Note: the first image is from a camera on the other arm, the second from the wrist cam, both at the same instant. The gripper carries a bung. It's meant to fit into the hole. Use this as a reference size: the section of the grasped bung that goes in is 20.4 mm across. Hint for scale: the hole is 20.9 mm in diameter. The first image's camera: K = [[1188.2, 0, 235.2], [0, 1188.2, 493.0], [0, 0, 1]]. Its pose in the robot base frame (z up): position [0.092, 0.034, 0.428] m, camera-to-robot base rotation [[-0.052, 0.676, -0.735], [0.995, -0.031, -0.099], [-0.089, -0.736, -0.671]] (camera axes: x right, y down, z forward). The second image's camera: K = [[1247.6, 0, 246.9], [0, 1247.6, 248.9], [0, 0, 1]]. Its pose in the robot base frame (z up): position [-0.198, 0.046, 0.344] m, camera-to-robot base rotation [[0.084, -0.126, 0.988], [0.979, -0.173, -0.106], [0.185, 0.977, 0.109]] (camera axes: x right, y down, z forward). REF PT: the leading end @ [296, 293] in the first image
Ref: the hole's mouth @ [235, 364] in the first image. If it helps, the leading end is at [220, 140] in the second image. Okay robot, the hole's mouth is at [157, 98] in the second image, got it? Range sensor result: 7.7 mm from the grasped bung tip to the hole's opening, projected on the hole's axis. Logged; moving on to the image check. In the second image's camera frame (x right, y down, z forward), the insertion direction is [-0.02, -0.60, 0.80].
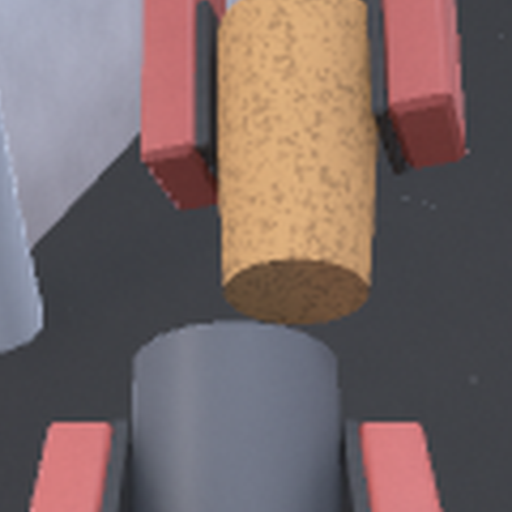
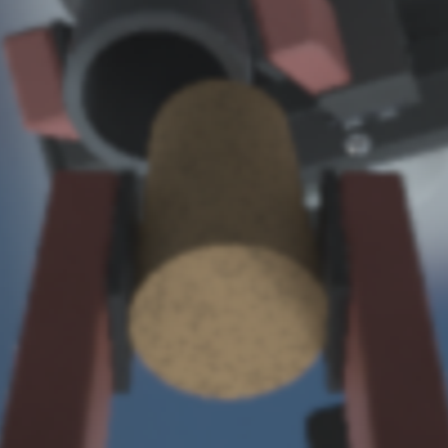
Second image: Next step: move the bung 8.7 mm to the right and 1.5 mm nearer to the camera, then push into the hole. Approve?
Not yet. That move goes the wrong way. Shift the bung 8.7 mm to the left and 1.5 mm nearer to the camera. Then guide it straight in.
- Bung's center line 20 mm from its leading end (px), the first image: [297, 153]
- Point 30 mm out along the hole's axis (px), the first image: [235, 158]
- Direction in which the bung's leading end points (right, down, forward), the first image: [-0.02, 0.96, -0.29]
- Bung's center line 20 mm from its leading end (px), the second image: [225, 229]
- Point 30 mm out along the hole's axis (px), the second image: [147, 228]
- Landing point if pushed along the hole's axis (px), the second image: [220, 110]
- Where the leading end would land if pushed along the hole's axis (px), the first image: [297, 350]

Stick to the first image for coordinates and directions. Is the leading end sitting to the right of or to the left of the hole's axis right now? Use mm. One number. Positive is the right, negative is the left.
7.7

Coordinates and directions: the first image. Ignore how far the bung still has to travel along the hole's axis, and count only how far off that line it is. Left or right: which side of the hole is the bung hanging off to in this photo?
right
